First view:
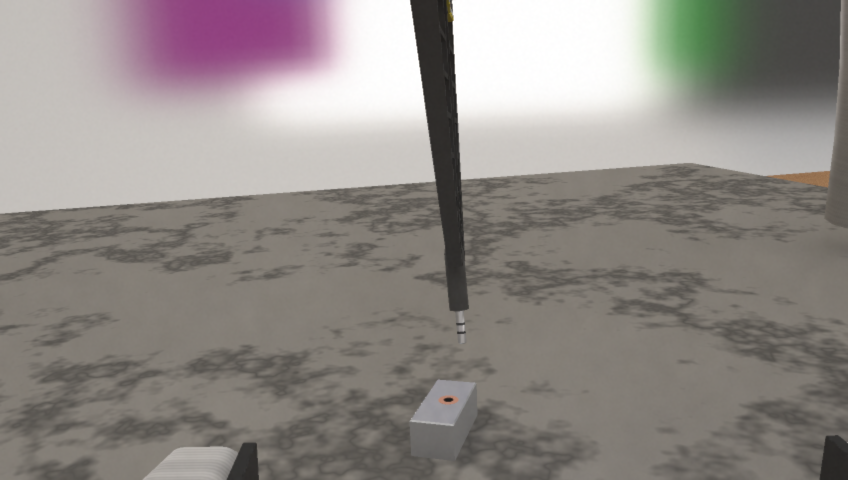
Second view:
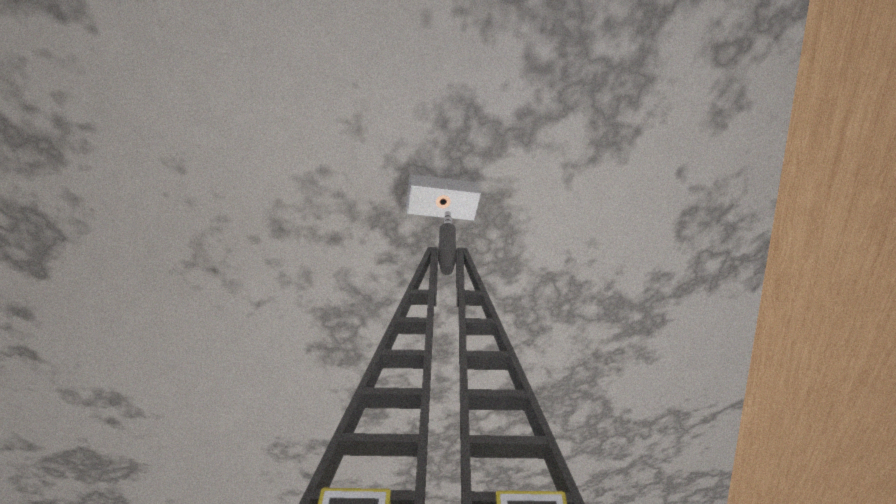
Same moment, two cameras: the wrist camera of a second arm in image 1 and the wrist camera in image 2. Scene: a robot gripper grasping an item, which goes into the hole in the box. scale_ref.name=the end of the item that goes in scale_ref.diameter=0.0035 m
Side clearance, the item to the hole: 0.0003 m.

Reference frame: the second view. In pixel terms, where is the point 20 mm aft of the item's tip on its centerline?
x=447, y=237
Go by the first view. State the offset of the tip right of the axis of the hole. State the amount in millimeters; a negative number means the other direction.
6.5
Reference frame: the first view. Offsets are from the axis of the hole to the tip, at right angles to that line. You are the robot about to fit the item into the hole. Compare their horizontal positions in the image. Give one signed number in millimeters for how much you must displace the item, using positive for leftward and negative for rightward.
+6.5 mm
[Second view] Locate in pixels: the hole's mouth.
x=443, y=201
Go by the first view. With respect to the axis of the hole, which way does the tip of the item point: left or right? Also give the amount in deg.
3° right
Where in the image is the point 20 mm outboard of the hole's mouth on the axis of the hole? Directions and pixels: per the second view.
x=447, y=219
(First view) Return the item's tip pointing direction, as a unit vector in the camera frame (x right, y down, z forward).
[0.10, 0.99, 0.09]
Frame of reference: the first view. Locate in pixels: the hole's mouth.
x=448, y=399
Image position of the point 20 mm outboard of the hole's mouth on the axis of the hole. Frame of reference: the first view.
x=446, y=354
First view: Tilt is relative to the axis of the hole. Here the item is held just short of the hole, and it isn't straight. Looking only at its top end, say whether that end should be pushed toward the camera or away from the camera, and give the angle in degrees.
Toward the camera, 8°
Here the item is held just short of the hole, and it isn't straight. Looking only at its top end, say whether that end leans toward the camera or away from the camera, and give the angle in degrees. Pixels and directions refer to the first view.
Away from the camera, 8°
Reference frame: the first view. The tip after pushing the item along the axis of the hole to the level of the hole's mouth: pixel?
x=464, y=399
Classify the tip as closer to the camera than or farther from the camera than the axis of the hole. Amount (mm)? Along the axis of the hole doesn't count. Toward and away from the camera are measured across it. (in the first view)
0.3 mm closer
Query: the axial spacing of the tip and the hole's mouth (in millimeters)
24.6
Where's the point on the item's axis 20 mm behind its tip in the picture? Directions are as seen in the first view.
x=457, y=294
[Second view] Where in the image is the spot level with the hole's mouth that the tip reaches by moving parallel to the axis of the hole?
x=442, y=191
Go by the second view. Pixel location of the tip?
x=447, y=213
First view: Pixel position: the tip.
x=462, y=343
